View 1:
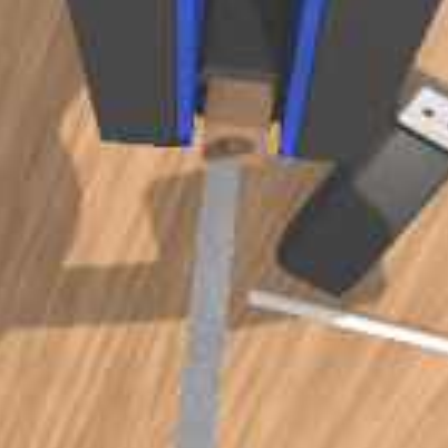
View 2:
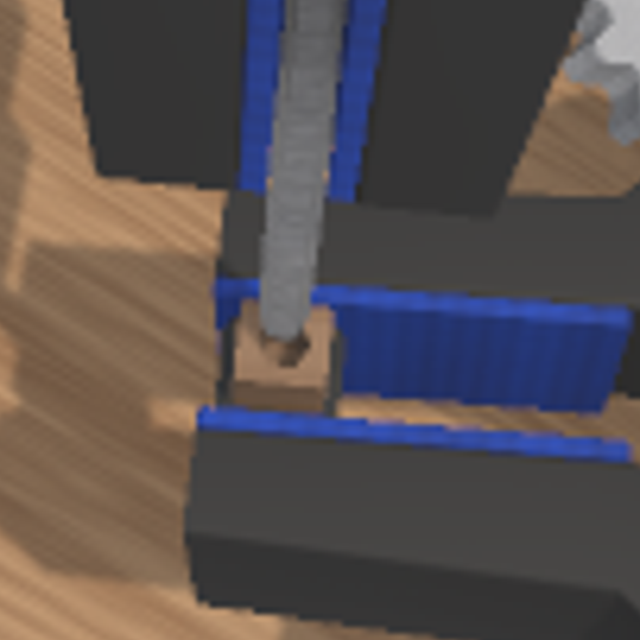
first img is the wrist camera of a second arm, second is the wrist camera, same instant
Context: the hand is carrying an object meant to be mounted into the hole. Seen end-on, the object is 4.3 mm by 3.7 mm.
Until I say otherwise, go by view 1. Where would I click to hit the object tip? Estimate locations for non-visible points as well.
(223, 166)
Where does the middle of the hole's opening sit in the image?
(234, 145)
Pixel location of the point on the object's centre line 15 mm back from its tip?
(210, 294)
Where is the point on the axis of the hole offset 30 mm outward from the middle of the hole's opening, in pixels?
(209, 417)
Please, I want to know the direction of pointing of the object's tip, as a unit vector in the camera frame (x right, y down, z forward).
[0.06, -0.78, 0.63]
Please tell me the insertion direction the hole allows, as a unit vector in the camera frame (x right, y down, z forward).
[0.06, -0.78, 0.63]
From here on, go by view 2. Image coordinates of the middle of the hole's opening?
(283, 343)
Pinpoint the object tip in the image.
(283, 318)
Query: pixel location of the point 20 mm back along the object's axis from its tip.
(294, 214)
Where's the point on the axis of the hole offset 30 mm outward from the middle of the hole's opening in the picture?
(300, 184)
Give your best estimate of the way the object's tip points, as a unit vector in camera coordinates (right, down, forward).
[-0.06, 0.56, 0.83]
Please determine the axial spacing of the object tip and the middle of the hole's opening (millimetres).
2.6
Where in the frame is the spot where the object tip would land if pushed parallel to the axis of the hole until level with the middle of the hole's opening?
(281, 331)
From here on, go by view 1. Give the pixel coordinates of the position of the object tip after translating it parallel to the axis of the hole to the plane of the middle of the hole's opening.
(225, 145)
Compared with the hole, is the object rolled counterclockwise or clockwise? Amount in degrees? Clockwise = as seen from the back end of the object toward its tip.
Can't tell exactly from this view: somewhere between 26° clockwise and 4° counterclockwise. I'd look again from closer, or from another side.
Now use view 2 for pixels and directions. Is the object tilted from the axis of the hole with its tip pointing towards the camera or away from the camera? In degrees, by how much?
0°
